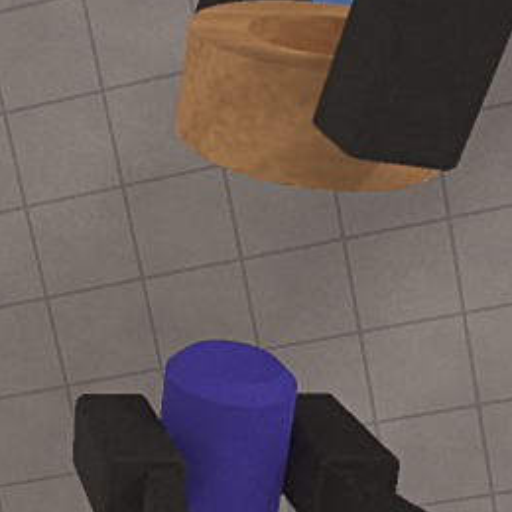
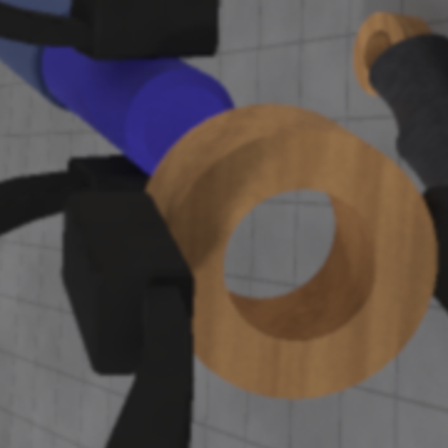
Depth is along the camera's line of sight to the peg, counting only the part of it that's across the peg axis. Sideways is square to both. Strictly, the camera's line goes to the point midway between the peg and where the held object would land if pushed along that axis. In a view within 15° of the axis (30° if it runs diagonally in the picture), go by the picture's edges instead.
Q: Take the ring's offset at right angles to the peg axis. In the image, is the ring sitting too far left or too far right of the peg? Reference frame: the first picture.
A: Right

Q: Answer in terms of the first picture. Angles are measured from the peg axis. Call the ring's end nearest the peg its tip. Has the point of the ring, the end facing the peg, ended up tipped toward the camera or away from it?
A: Away from it

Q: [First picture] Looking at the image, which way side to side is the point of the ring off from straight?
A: Left

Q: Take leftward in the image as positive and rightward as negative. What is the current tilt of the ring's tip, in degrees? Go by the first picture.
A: 2°
